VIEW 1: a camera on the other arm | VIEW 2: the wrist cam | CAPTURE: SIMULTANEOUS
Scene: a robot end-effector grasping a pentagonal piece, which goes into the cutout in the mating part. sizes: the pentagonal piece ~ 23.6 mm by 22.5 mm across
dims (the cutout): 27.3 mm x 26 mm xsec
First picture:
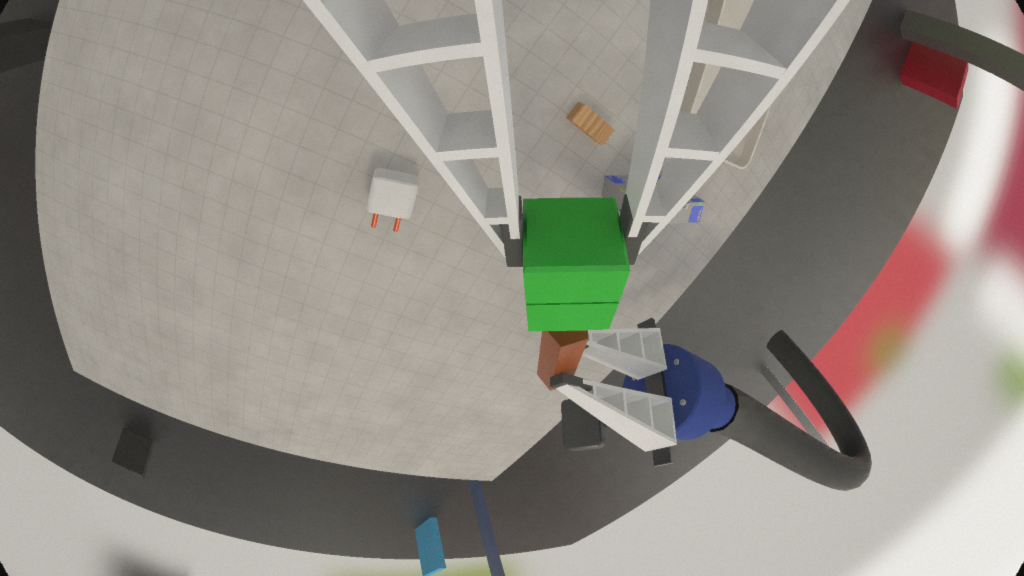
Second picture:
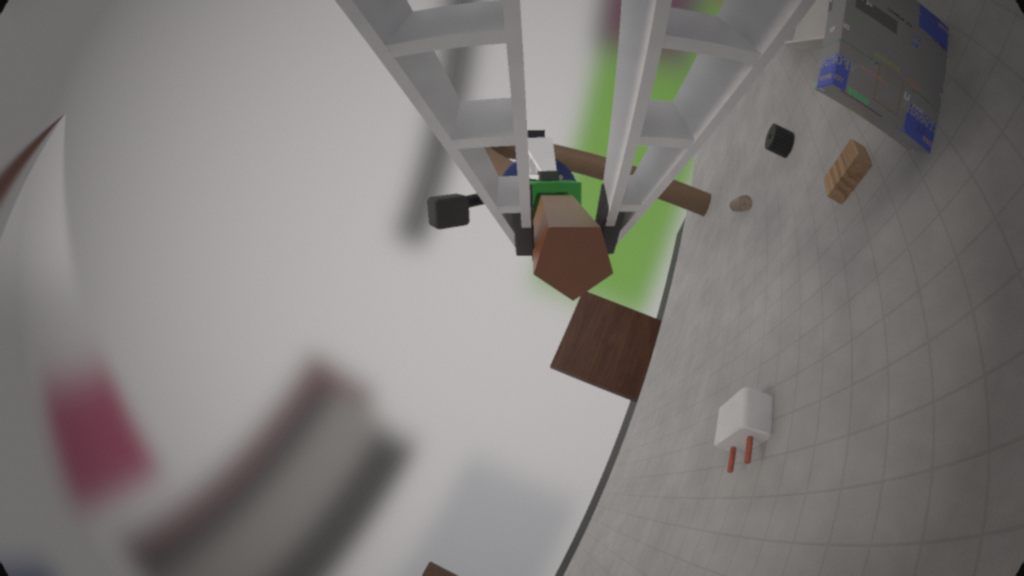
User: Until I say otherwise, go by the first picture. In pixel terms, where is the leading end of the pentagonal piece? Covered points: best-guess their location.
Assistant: (567, 325)
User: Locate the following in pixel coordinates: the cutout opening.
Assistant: (567, 296)
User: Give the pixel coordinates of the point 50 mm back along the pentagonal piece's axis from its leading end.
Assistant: (558, 363)
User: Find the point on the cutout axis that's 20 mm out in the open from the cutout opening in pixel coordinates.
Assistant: (564, 317)
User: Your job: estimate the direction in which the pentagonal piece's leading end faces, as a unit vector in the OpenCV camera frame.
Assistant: [-0.02, -0.56, -0.83]
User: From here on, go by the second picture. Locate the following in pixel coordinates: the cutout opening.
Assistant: (552, 213)
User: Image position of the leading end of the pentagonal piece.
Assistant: (556, 216)
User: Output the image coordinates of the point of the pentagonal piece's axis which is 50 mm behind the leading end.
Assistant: (567, 243)
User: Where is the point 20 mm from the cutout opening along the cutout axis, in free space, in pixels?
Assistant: (557, 218)
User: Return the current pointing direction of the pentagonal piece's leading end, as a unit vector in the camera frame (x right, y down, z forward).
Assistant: [0.05, -0.37, 0.93]
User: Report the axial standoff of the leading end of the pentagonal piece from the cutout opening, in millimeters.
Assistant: 27.5 mm
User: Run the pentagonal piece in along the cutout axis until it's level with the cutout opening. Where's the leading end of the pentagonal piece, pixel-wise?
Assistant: (551, 210)
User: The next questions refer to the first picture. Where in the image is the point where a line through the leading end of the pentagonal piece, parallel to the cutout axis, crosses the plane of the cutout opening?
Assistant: (571, 298)
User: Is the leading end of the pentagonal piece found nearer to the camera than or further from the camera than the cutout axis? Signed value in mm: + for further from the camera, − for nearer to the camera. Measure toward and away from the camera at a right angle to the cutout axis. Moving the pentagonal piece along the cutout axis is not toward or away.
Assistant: -0.6
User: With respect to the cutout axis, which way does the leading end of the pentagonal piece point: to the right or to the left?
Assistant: right
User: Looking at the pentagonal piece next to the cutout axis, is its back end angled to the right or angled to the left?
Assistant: left
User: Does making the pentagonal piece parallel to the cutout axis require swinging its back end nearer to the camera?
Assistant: no
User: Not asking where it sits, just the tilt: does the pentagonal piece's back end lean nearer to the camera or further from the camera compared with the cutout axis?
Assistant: nearer
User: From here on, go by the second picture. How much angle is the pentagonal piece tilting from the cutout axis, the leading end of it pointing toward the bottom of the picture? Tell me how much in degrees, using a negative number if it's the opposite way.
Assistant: -3
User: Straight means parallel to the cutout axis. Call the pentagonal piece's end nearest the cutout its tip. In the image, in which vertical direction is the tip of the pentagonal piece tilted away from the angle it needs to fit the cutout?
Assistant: Up
